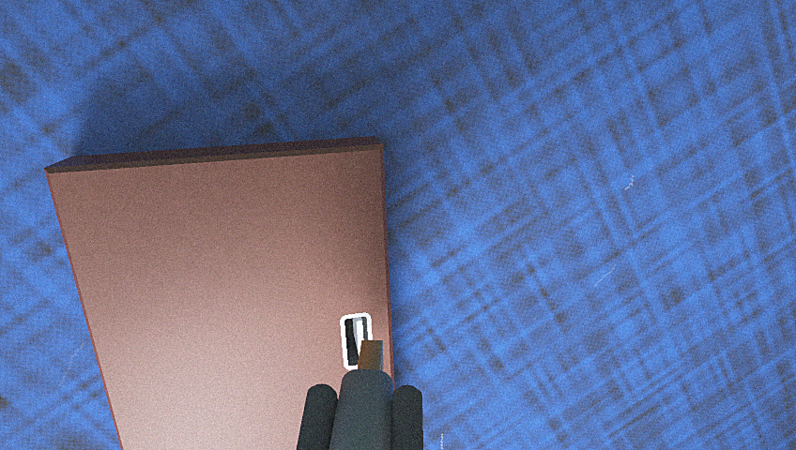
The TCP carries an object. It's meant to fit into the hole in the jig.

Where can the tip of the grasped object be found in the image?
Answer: [372, 362]

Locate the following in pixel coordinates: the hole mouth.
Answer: [357, 341]

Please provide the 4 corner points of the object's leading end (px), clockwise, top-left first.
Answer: [361, 339], [382, 339], [383, 384], [363, 384]

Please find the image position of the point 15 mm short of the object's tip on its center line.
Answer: [367, 416]

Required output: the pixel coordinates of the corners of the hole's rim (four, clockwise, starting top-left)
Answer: [344, 318], [366, 315], [369, 363], [348, 366]

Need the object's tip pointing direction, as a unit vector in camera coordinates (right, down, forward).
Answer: [0.03, -0.41, 0.91]

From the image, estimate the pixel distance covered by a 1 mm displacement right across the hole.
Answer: 4.3

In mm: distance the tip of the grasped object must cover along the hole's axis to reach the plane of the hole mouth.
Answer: 11.0 mm

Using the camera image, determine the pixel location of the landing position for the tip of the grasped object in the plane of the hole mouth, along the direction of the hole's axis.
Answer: [365, 335]

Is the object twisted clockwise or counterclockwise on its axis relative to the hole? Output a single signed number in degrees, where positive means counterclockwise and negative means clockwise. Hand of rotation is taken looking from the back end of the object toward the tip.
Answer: -1

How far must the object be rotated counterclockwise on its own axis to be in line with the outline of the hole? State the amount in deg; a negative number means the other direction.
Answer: 1

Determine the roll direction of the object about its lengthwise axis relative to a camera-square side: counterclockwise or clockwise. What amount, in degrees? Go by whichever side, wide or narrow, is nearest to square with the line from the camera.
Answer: Counterclockwise, 6 degrees

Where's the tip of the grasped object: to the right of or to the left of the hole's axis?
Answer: Right

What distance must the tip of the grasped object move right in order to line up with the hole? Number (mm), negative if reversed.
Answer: -2.2

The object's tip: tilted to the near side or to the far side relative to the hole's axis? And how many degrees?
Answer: Near side, 3 degrees

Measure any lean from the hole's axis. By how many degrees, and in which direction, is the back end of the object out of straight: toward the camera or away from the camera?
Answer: 3°, away from the camera

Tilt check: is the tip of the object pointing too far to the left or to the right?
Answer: right

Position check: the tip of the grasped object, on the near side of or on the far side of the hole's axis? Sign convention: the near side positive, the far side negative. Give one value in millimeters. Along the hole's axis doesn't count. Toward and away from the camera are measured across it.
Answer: 0.9

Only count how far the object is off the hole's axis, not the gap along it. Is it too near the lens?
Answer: Yes
